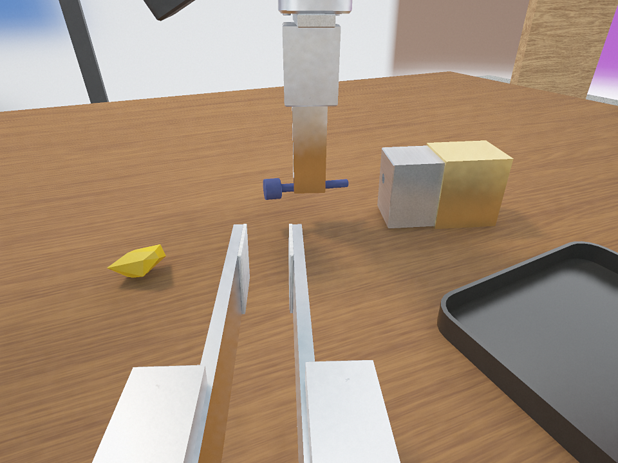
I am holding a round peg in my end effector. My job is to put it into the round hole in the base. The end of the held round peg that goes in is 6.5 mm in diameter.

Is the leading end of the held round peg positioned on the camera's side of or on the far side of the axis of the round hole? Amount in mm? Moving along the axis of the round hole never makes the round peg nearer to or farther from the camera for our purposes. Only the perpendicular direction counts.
Can't tell exactly from this view: somewhere between 6.0 mm to the camera's side and 9.0 mm to the far side. A closer look or another angle would help.
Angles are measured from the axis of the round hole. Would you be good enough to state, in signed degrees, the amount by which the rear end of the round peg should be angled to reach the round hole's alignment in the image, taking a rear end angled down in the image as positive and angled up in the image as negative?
-2°
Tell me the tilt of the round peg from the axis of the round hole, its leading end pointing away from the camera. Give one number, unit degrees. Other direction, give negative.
11
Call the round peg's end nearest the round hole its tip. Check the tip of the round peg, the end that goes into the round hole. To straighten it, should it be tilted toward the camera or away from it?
Toward the camera
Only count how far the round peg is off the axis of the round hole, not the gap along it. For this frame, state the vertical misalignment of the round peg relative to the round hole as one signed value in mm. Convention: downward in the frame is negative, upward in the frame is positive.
-2.3 mm
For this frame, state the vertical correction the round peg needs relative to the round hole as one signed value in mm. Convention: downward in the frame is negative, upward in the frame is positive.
+2.3 mm
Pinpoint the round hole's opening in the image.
[383, 178]
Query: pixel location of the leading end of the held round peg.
[347, 183]
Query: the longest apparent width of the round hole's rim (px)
10 px
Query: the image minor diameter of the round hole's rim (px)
2 px
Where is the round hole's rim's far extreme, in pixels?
[382, 178]
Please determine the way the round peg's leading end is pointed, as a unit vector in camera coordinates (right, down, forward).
[0.97, -0.10, 0.23]
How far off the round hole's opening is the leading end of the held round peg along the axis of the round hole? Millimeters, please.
28.8 mm
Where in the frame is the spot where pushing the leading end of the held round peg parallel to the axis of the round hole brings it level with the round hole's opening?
[383, 181]
